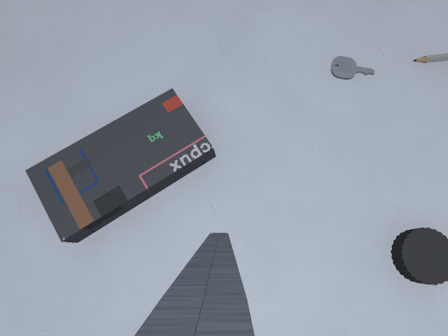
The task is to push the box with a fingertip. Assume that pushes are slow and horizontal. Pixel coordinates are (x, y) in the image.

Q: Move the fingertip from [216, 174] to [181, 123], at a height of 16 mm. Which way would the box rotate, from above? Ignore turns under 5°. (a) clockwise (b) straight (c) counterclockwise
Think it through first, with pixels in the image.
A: In the image, it goes mostly up.
The center of mass is at [126, 163].
The push's line passes right of the center of mass.
Pushing up, right of the center of mass, turns it counterclockwise.
Answer: c
